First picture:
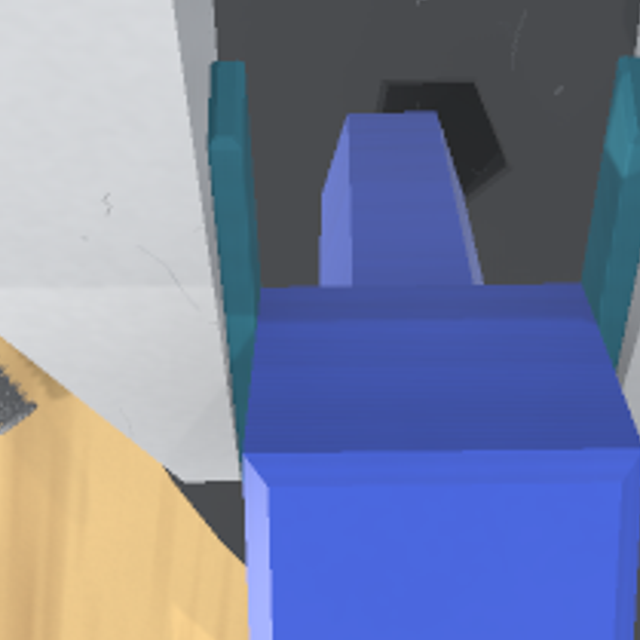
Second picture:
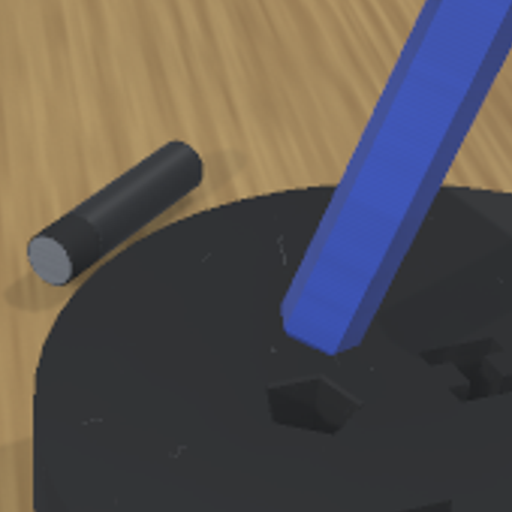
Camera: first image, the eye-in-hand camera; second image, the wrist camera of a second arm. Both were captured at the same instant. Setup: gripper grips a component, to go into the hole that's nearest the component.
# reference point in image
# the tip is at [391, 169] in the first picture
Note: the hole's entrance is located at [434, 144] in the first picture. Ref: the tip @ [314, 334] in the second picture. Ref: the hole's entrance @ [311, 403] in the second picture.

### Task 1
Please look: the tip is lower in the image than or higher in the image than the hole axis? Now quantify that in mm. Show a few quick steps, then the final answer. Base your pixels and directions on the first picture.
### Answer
Tip at [391, 169], hole at [434, 144]
Gap along the axis ≈ 10.1 mm
Pushed straight in, it lands at [430, 131]
Its miss has a component of 12.7 px toward the top of the picture
Scale that way ≈ 11.8 px/mm
Offset = 12.7 / 11.8 = 1.1 mm
So: Higher, 1.1 mm
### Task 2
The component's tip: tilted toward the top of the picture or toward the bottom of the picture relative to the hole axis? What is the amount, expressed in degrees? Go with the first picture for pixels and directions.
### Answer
Down, 3°
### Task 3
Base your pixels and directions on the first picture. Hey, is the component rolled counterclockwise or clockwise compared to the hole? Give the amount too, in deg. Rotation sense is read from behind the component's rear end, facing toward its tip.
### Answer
Clockwise, 6°
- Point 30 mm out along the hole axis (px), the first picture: [305, 275]
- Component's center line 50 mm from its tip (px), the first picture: [421, 437]
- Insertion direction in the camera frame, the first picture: [0.33, -0.40, 0.85]
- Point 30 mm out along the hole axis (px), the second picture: [340, 197]
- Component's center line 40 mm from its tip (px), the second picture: [463, 32]
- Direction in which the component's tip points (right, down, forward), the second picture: [-0.33, 0.80, 0.50]
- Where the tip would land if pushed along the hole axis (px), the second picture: [305, 398]
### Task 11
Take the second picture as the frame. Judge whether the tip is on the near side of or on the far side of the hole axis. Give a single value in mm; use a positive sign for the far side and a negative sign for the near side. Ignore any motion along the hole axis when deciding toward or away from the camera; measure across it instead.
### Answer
0.8
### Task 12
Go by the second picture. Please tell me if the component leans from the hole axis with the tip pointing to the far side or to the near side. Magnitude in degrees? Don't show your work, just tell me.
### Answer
Near side, 11°
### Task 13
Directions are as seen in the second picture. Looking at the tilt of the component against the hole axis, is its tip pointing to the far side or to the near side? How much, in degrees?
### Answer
Near side, 11°
